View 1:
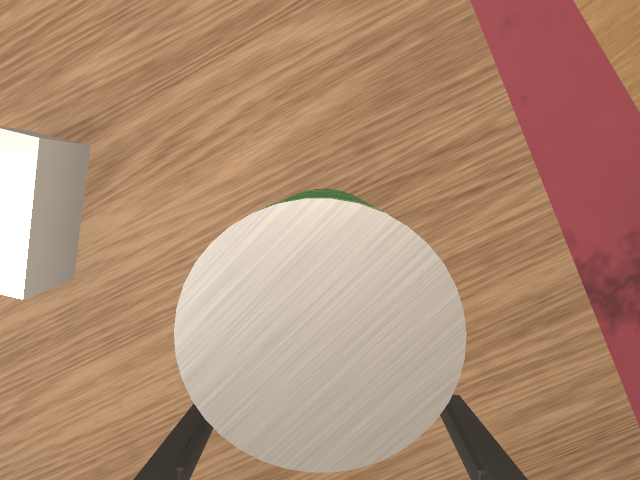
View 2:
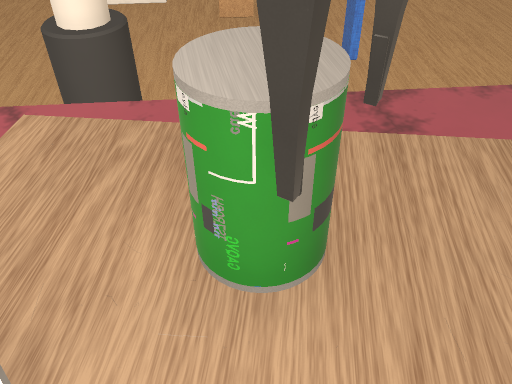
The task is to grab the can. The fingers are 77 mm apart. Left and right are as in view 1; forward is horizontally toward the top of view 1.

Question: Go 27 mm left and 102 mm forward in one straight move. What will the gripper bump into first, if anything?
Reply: The can
